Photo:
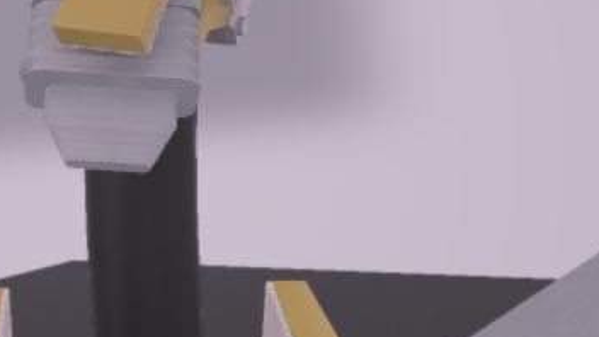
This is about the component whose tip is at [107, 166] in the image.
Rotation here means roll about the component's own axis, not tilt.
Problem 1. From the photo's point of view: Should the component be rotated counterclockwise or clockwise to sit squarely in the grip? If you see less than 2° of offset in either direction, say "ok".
Counterclockwise
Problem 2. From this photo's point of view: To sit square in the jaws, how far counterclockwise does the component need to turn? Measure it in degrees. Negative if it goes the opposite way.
17.9
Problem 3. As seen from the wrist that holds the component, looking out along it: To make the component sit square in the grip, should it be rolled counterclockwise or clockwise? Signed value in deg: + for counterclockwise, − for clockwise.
-17.9
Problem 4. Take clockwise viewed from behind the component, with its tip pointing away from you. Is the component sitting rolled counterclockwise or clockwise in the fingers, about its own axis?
Counterclockwise
